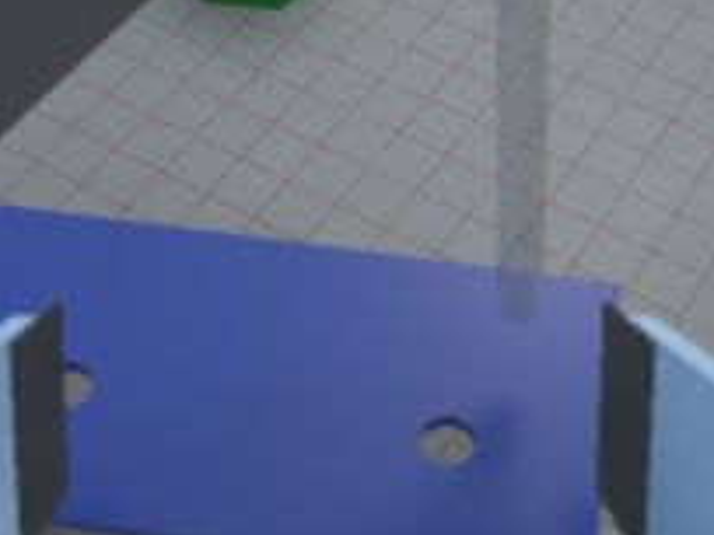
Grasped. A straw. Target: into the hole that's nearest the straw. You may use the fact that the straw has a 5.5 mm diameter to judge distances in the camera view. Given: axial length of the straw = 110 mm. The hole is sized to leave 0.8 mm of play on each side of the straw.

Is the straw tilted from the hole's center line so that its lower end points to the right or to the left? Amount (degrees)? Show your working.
Lower end at (519, 308)
30 mm back along its center line: (522, 101)
If it were straight, that would be at (543, 136)
The difference has a component of 24.5 px to the left
At about 9.36 px/mm, that's 24.5 / 9.36 = 2.6 mm
Its tail end leans asin(2.6 / 30) = 5° that way, so its lower end points to the right
So: Right, 5°
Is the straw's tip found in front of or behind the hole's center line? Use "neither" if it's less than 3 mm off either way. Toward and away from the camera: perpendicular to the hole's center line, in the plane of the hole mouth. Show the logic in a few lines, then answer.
Lower end at (519, 308), hole at (448, 440)
Gap along the axis ≈ 11.8 mm
Pushed straight in, it lands at (511, 363)
Its miss has a component of 84.0 px away from the viewer
Scale that way ≈ 6.66 px/mm
Offset = 84.0 / 6.66 = 12.6 mm
So: Behind
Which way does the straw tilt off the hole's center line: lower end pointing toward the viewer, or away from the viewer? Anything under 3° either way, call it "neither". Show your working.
If it were straight, the straw would be seen about 37° from end-on
It's seen about 48° from end-on
Its tail end leans 48 - 37 = 11° away from the viewer, so its lower end points toward the viewer
So: Toward
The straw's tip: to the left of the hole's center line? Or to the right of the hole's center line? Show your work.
Lower end at (519, 308), hole at (448, 440)
Gap along the axis ≈ 11.8 mm
Pushed straight in, it lands at (511, 363)
Its miss has a component of 53.0 px to the right
Scale that way ≈ 7.99 px/mm
Offset = 53.0 / 7.99 = 6.6 mm
So: Right
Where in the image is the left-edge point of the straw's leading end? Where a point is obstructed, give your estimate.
(497, 306)
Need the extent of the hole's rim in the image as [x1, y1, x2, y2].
[419, 416, 476, 465]
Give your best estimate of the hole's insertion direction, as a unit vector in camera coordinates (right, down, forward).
[0.01, 0.60, 0.80]
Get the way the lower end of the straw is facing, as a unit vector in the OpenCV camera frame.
[0.07, 0.75, 0.66]
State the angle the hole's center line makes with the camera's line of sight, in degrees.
32°
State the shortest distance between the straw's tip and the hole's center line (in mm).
14.3 mm
